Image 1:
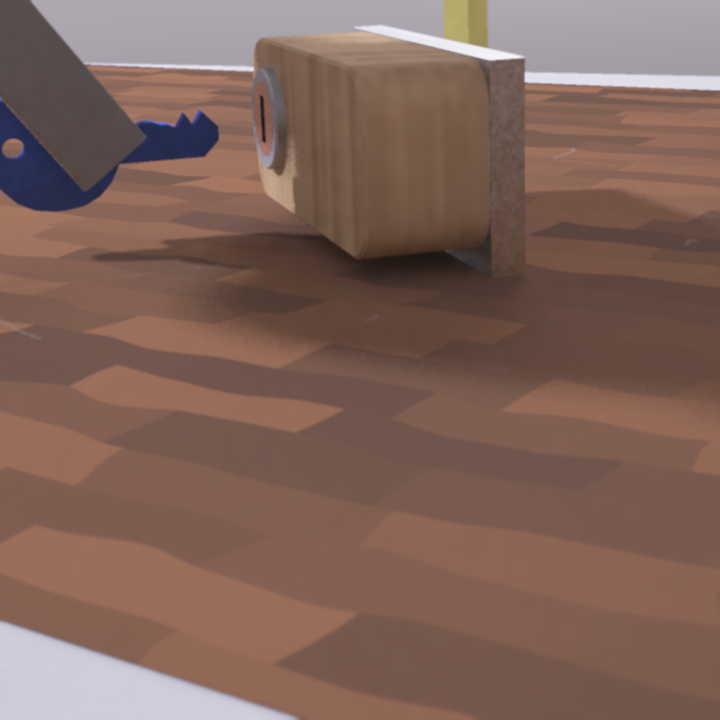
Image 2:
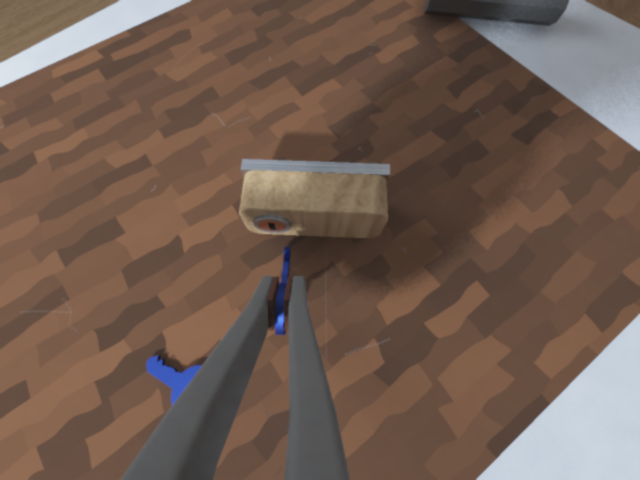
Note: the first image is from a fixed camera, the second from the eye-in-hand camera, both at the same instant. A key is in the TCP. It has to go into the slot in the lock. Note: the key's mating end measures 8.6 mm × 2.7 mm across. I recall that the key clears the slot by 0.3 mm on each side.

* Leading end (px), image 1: (217, 131)
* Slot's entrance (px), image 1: (263, 119)
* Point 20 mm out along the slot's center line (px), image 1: (162, 127)
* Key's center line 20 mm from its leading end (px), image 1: (111, 140)
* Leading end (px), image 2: (287, 247)
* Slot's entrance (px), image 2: (272, 226)
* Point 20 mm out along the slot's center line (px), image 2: (268, 263)
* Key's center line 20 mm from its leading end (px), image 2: (284, 286)
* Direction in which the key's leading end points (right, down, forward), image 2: [0.05, -0.94, 0.35]
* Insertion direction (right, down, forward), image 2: [0.05, -0.94, 0.35]
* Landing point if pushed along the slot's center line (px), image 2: (289, 227)
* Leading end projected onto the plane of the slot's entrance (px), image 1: (274, 127)
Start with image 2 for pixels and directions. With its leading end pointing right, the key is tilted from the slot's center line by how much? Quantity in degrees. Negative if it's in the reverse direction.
0
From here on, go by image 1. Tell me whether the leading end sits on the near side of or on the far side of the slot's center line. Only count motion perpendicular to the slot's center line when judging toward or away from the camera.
Near side
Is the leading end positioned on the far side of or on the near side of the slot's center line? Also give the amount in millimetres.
8.9 mm to the near side
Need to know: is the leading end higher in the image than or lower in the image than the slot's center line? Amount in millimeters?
1.7 mm lower
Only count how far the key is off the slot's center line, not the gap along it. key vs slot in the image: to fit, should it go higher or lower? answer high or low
high
